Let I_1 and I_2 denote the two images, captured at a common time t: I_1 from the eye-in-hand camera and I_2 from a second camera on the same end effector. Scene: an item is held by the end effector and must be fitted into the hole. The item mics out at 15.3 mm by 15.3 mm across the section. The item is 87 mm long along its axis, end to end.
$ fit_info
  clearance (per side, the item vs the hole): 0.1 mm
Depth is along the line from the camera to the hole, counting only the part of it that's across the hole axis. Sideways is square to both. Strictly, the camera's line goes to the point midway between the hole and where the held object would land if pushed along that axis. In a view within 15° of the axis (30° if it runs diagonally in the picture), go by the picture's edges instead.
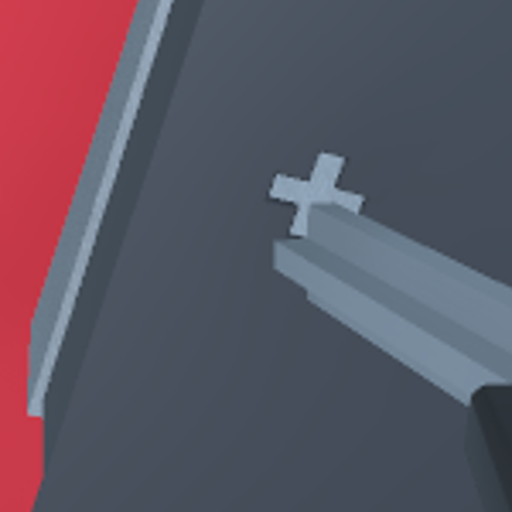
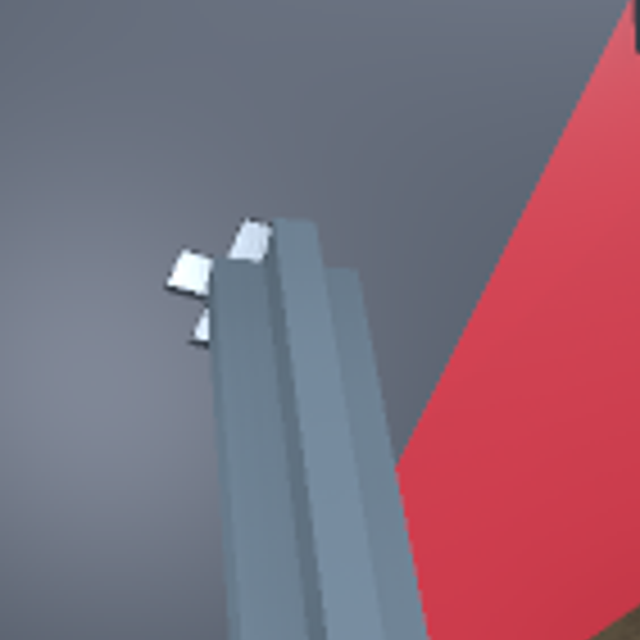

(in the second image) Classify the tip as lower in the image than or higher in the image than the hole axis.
higher
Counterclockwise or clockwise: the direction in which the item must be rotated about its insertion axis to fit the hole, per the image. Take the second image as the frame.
clockwise
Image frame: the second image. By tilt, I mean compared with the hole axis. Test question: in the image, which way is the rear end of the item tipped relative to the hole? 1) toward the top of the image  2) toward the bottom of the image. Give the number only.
2
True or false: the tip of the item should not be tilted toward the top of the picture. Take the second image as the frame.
True
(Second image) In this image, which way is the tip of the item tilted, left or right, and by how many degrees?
Right, 13.2 degrees
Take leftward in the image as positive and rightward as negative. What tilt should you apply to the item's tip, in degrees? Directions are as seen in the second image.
13.2°
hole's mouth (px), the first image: (318, 199)
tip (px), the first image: (319, 249)
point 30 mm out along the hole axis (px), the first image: (355, 286)
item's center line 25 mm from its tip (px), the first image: (392, 292)
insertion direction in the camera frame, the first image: [0.00, -0.40, 0.91]
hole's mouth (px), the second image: (237, 287)
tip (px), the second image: (280, 277)
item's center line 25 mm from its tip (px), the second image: (296, 402)
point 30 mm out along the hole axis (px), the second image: (330, 384)
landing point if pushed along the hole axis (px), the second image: (252, 250)
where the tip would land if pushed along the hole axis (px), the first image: (308, 224)
